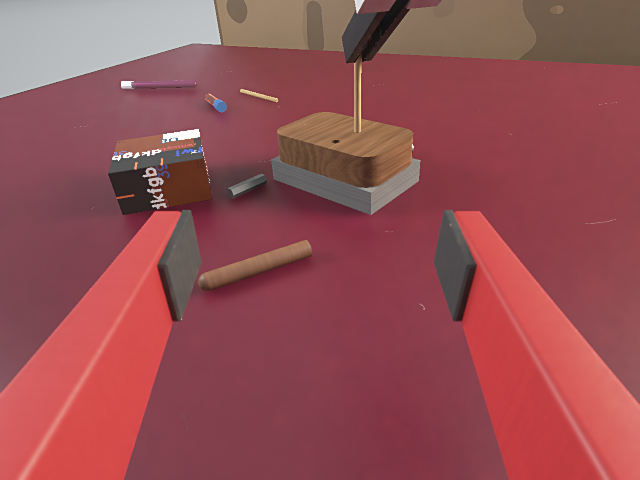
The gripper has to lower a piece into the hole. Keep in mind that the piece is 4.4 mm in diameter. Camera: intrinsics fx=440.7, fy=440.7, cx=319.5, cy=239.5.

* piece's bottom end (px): (357,131)
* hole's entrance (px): (335,141)
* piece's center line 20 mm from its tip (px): (357,101)
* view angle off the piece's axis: 68°
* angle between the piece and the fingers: 56°
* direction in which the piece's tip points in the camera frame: [0.05, 0.81, 0.59]
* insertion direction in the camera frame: [0.06, 0.83, 0.56]
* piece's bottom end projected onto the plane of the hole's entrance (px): (357,134)
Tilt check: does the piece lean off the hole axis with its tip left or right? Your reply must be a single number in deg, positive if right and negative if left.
-1
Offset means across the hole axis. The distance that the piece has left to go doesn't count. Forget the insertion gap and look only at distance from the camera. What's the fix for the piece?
Move it toward the camera.
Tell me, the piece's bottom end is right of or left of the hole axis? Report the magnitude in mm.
14.2 mm right
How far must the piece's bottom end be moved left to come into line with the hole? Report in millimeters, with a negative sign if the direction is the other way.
14.2
